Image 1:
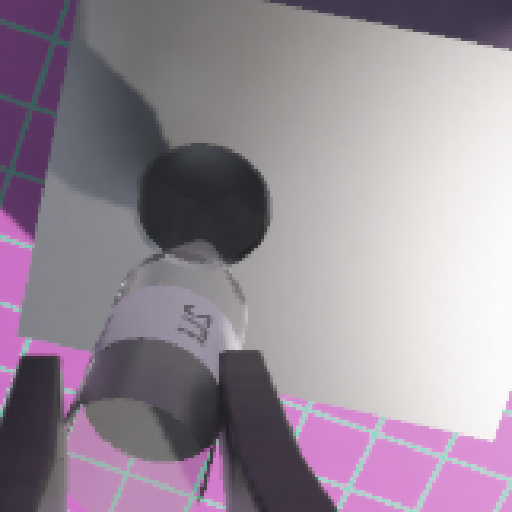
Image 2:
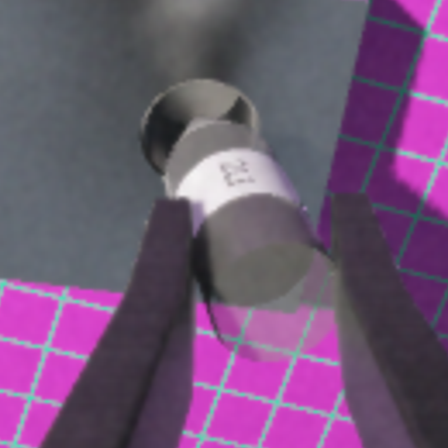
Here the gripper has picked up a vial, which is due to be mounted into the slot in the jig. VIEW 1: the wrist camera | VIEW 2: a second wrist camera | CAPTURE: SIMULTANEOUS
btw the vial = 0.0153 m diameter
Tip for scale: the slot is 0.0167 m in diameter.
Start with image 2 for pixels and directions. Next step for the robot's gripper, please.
Tilt the vial's tail end 7° to the left, pivoting on its tip. Shift the vial 3.8 mm further from the camera. Then guide it straight in.
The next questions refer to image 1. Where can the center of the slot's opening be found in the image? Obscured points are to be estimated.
[201, 207]
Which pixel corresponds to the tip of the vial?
[201, 253]
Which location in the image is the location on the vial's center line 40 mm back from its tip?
[137, 442]
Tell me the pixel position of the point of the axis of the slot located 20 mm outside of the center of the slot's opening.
[196, 284]
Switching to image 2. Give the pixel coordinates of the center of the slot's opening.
[200, 134]
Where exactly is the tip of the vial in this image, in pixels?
[200, 128]
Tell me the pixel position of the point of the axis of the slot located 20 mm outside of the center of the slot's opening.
[210, 205]
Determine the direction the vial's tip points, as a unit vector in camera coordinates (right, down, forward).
[-0.17, -0.30, 0.94]
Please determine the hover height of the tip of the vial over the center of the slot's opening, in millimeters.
5.2 mm
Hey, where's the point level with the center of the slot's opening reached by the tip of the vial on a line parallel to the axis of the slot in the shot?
[198, 111]
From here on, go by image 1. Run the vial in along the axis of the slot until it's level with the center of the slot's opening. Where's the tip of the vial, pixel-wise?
[202, 234]
